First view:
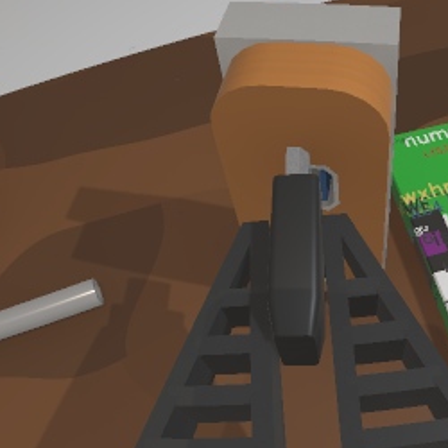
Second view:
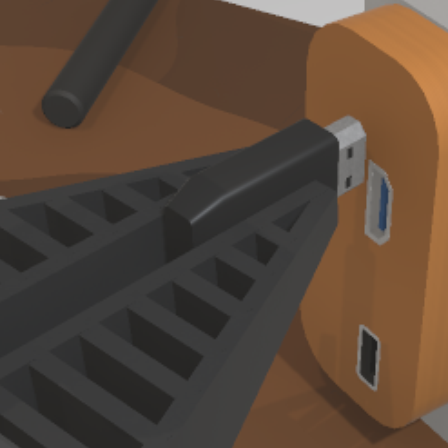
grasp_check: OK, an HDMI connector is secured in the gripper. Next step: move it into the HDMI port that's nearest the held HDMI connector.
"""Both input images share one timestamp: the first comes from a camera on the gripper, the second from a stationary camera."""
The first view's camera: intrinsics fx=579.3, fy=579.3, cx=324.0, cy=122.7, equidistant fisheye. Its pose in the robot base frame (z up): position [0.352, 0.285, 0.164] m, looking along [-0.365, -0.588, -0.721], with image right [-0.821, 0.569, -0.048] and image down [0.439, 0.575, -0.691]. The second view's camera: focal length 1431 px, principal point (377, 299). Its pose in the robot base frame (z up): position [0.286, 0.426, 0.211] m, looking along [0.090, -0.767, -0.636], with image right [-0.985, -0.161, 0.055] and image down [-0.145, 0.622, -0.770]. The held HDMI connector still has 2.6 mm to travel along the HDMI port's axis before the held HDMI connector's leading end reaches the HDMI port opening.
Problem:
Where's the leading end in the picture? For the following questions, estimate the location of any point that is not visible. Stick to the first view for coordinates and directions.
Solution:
(300, 167)
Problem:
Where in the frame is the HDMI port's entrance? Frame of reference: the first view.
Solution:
(323, 188)
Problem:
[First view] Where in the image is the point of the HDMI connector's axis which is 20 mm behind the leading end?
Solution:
(298, 248)
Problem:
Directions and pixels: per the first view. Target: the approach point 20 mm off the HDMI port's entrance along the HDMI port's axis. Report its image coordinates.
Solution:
(310, 264)
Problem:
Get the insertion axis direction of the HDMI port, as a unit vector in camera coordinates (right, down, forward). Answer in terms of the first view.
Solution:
[0.13, -0.72, 0.68]
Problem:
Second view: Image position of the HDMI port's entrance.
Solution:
(378, 206)
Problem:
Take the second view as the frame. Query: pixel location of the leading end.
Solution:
(356, 153)
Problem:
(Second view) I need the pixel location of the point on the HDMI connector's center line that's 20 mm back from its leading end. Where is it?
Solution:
(274, 198)
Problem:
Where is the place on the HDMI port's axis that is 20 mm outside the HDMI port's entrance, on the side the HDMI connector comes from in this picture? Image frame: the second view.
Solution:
(289, 244)
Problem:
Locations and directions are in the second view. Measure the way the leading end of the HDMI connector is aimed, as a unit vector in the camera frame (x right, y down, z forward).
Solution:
[0.69, -0.44, 0.58]
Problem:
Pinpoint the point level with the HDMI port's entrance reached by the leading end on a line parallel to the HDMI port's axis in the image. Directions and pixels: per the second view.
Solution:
(368, 148)
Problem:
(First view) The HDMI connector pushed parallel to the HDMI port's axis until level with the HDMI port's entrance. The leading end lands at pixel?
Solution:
(302, 158)
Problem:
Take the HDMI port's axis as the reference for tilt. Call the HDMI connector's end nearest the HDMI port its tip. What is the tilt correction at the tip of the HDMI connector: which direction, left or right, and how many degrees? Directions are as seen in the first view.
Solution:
Right, 8°
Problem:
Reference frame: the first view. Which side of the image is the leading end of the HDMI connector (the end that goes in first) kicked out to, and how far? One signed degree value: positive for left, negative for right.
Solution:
8°
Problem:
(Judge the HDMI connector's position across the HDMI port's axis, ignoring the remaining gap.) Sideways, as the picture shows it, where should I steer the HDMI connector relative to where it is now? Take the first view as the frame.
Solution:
Further right
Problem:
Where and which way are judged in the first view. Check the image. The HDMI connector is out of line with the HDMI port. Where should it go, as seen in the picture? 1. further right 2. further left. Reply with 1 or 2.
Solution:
1
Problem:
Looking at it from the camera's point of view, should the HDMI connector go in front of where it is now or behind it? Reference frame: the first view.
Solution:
behind
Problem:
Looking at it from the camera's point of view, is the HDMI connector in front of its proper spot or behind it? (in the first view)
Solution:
front
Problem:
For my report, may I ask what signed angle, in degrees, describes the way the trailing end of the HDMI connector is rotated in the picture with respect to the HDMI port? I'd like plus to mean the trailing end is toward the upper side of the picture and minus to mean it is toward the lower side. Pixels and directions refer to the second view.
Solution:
-6°
